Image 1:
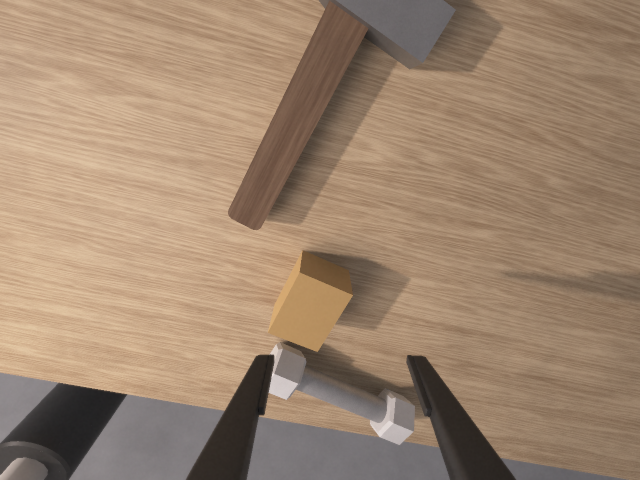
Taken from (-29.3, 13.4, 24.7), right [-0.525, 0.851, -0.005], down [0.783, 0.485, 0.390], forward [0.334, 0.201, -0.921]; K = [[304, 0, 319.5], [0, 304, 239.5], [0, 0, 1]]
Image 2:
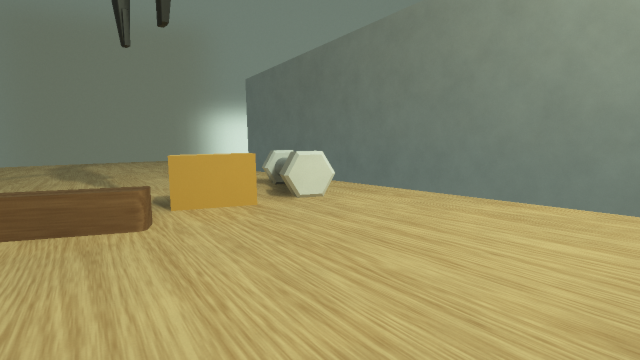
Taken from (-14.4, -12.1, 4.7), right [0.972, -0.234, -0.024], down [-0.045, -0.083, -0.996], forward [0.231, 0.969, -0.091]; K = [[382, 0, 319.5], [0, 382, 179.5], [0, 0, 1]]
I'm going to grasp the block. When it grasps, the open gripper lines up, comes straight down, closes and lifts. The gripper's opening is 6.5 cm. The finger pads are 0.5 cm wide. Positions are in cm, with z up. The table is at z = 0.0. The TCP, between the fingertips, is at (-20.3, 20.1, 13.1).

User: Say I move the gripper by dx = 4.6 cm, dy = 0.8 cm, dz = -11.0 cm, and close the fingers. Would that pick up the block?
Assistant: Yes.
